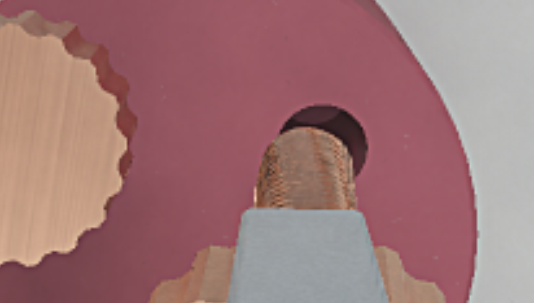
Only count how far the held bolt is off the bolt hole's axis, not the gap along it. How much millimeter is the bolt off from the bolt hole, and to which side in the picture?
4.0 mm to the left
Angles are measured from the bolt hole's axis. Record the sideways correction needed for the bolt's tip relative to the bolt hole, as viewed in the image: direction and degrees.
Left, 2.1°
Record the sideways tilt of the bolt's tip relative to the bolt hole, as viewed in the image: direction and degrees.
Right, 2.1°
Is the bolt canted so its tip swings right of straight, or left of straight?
Right
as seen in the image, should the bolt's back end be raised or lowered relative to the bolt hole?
it should be raised.
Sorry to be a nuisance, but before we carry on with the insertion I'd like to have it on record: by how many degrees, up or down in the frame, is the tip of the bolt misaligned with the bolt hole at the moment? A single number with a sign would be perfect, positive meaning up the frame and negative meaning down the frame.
+2.3°
